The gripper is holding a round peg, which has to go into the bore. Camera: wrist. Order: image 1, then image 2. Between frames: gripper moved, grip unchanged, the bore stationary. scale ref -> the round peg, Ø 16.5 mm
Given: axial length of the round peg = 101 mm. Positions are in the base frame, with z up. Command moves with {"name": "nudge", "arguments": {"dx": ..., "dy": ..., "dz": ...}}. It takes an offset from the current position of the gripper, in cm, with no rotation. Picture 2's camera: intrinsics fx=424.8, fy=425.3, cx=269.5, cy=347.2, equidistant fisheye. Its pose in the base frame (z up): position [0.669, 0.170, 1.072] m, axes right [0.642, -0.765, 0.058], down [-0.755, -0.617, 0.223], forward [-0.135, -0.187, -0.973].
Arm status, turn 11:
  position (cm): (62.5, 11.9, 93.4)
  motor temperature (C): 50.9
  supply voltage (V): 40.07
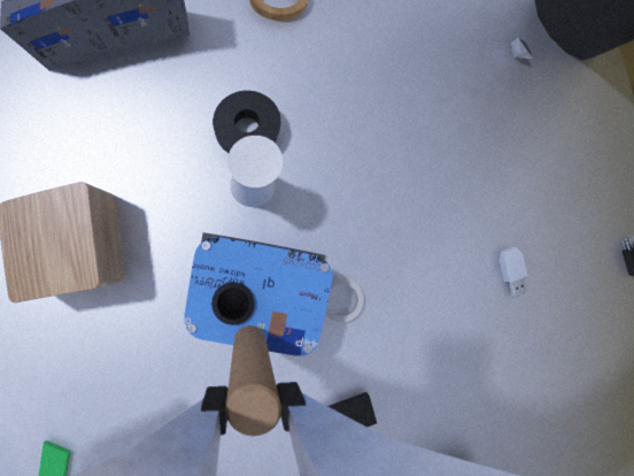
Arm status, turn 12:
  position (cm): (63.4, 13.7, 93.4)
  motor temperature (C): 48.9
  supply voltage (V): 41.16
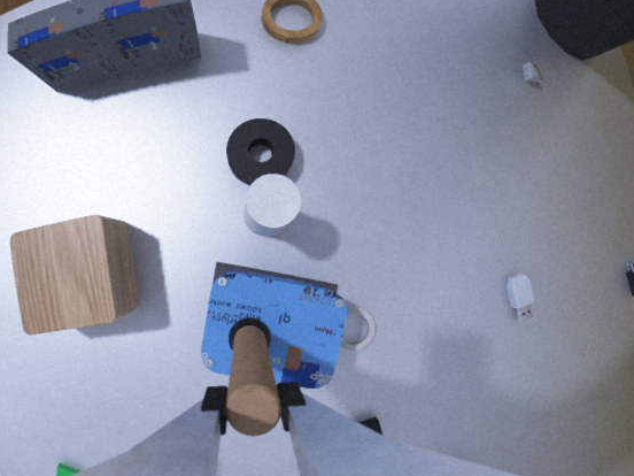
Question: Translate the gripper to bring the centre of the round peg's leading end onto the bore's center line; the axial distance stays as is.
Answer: {"name": "nudge", "arguments": {"dx": 0.0, "dy": 0.0, "dz": 0.0}}
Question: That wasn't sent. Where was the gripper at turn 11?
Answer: (62.5, 11.9, 93.4)
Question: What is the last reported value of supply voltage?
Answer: 41.16 V
